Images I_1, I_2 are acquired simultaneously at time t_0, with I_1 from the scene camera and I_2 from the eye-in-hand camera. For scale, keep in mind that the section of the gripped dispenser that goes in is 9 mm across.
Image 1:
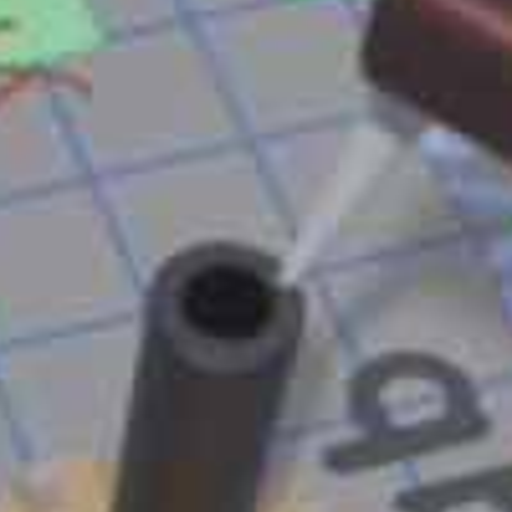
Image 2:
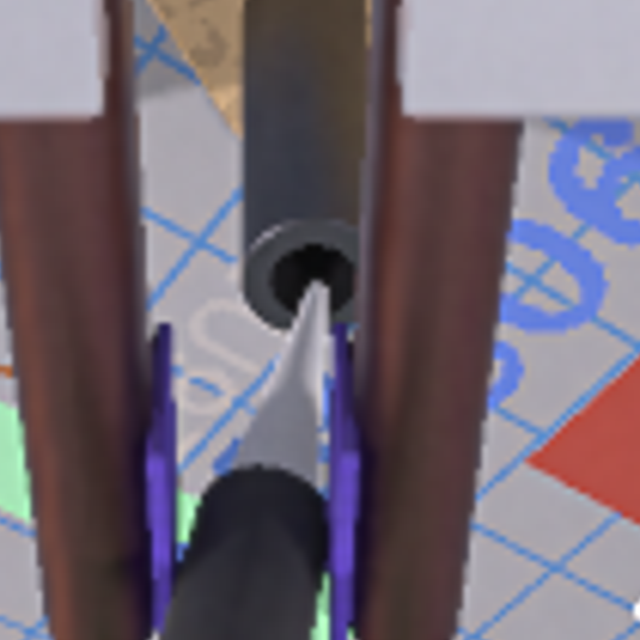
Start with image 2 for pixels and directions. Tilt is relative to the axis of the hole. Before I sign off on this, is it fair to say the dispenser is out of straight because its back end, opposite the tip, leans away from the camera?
No

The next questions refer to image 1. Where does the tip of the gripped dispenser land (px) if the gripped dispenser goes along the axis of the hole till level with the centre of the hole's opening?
[274, 331]

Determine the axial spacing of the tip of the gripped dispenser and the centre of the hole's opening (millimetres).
9

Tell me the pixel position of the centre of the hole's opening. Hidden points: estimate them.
[227, 302]

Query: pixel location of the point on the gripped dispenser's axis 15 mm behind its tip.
[348, 186]

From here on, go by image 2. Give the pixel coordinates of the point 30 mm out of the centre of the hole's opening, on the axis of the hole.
[320, 470]

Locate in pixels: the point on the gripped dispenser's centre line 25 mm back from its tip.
[289, 411]

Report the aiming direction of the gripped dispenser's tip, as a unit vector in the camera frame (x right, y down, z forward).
[0.13, -0.61, 0.78]

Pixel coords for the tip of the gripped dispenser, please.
[317, 290]

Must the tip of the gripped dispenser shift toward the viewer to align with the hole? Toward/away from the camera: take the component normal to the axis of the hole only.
No

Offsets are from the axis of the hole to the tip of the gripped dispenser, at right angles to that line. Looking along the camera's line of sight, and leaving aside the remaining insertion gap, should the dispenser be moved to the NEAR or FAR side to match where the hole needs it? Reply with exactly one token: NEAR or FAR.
FAR

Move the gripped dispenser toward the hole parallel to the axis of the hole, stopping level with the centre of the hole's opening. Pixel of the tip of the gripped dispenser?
[315, 238]

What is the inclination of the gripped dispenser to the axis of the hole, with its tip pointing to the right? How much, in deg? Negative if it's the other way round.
7

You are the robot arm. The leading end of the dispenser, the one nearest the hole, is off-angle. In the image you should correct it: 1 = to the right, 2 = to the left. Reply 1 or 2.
2

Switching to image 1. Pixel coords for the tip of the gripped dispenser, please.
[287, 278]

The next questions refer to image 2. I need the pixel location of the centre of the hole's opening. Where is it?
[313, 281]

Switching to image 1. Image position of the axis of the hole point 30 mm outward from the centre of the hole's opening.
[270, 109]

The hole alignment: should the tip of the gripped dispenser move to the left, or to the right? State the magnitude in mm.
5 mm left

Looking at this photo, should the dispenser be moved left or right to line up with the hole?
It should be moved left.

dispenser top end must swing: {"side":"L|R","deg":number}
{"side":"L","deg":13}

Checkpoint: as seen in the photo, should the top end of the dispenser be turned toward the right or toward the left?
left
